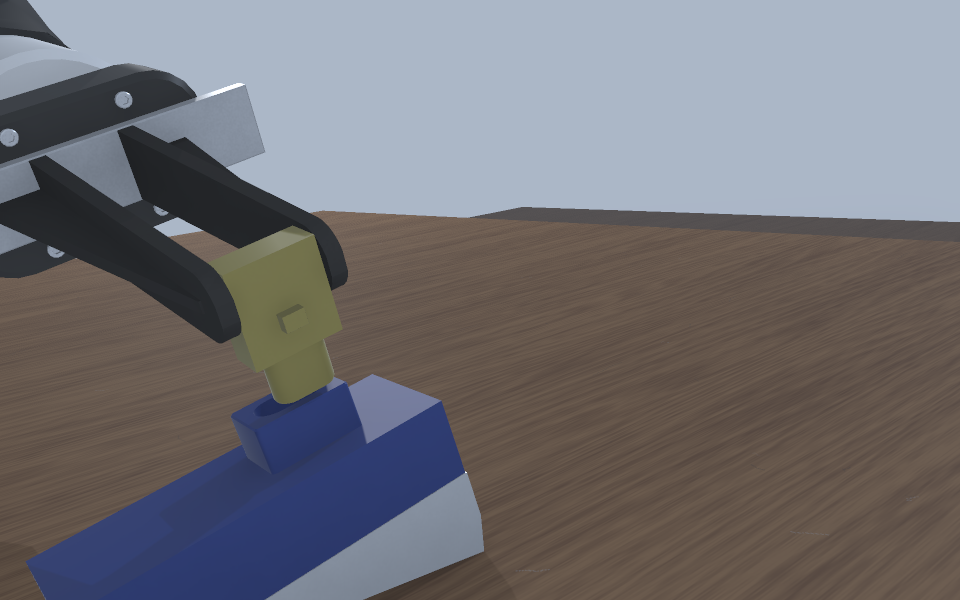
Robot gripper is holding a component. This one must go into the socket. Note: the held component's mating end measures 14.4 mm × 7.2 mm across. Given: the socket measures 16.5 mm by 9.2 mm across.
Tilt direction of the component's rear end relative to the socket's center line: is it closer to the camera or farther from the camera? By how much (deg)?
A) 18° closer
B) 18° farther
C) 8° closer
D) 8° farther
C

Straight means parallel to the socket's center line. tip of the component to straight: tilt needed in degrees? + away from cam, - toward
-8°

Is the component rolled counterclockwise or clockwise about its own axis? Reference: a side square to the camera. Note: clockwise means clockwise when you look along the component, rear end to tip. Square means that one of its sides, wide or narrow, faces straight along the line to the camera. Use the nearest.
Counterclockwise

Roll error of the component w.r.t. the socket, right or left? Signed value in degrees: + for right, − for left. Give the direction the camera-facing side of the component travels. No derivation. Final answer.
0

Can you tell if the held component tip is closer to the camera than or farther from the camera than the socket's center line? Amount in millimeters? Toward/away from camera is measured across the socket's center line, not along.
Closer, 4 mm

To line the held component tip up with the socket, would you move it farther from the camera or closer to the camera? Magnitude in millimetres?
Farther, 4 mm

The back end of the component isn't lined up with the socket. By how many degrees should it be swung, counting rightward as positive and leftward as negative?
-2°

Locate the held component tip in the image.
[305, 387]

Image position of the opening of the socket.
[288, 398]

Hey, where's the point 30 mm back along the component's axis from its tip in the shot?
[264, 265]

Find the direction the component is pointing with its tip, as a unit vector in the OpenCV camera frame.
[0.20, 0.88, 0.43]

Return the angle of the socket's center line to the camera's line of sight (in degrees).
69°

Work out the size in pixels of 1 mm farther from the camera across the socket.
1.6

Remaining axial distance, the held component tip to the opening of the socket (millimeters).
2 mm

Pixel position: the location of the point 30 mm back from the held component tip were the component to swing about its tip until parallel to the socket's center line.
[257, 261]

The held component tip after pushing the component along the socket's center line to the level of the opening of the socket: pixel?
[308, 396]
